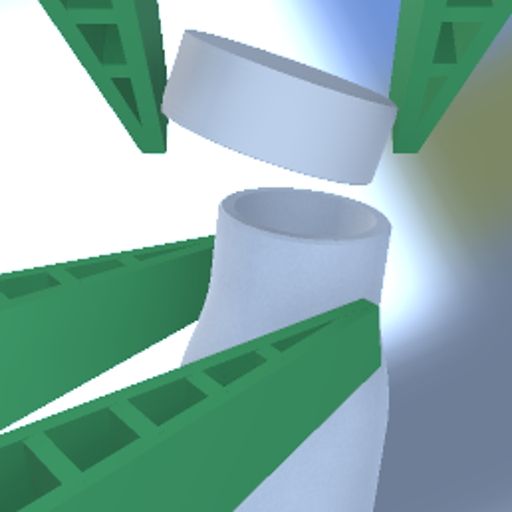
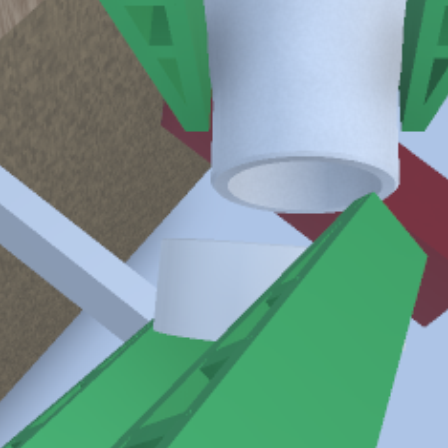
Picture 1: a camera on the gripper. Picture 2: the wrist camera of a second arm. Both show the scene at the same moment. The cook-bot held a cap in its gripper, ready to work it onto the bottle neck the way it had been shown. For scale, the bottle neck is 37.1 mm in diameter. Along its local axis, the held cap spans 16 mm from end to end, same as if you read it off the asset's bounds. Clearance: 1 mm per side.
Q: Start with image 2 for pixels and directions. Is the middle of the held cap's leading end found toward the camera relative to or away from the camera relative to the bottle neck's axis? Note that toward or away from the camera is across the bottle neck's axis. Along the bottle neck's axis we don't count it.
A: Toward

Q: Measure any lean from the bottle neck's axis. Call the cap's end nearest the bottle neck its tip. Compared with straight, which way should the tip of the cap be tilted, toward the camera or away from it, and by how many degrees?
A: Away from the camera, 13°

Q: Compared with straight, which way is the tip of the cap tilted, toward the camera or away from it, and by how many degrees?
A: Toward the camera, 13°

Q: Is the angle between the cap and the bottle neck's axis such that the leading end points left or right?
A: Right

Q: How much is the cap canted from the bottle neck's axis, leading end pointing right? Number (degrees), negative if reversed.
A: 5
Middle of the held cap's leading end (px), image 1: [266, 143]
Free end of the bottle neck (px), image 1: [305, 211]
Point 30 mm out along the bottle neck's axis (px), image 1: [322, 71]
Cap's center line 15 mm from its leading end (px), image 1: [291, 70]
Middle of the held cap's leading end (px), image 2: [286, 249]
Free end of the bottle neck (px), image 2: [305, 187]
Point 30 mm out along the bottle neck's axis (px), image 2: [305, 338]
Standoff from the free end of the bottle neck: 17 mm
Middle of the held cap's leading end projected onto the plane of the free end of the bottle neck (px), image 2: [287, 160]
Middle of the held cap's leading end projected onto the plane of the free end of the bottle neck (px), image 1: [256, 224]

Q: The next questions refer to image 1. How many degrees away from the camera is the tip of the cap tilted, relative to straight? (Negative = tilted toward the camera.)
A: -5°

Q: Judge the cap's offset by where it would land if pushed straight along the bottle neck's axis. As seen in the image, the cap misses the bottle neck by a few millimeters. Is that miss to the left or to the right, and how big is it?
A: To the left, 10 mm

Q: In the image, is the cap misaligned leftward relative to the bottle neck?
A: Yes

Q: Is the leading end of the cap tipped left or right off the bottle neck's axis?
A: Left

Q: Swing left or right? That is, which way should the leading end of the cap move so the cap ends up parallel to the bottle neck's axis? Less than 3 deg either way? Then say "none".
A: Right

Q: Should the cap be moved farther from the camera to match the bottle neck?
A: Yes
